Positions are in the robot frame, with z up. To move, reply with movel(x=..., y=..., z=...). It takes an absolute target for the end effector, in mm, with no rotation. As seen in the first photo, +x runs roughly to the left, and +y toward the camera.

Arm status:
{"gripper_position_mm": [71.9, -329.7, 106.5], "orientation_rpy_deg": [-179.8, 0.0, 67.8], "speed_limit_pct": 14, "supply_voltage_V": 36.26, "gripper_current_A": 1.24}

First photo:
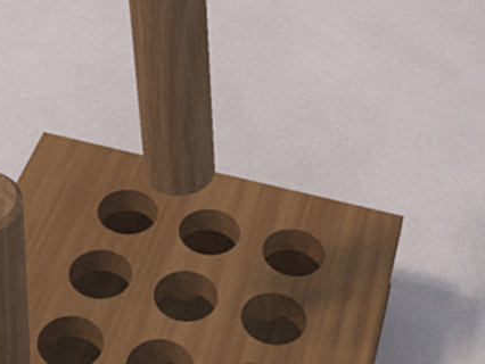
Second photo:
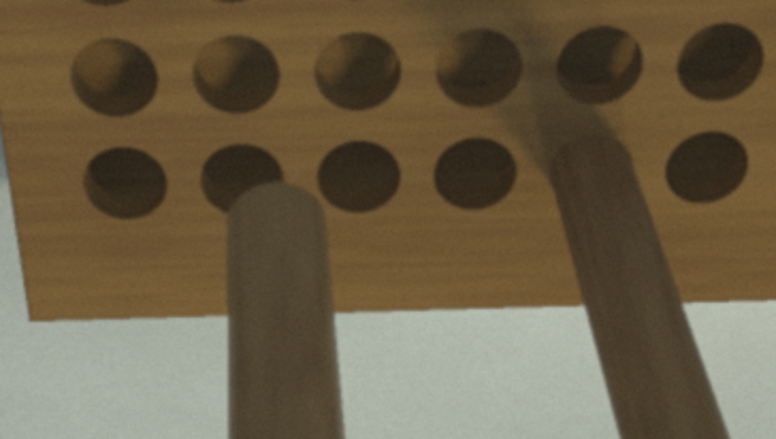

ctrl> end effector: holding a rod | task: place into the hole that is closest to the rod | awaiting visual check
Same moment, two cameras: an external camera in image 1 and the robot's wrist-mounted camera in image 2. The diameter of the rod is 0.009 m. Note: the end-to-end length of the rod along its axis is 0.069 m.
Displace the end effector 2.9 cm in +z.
movel(x=71.9, y=-329.7, z=135.5)
